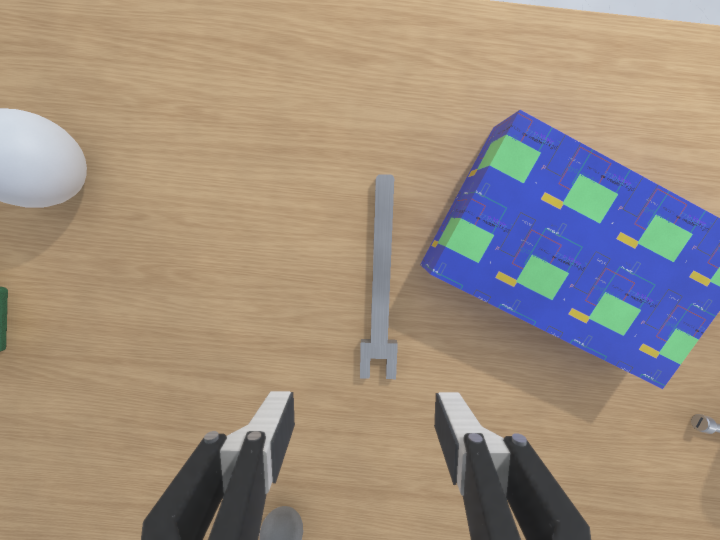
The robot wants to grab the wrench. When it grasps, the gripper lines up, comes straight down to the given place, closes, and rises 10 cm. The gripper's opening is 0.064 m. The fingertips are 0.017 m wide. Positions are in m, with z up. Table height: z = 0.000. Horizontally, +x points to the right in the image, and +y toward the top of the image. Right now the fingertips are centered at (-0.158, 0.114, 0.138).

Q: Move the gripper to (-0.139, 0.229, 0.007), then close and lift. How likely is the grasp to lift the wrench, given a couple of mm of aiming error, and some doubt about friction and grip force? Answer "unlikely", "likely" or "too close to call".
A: too close to call

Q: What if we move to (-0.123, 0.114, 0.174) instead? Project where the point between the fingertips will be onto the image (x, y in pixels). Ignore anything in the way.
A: (464, 472)

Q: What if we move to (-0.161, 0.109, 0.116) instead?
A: (357, 390)
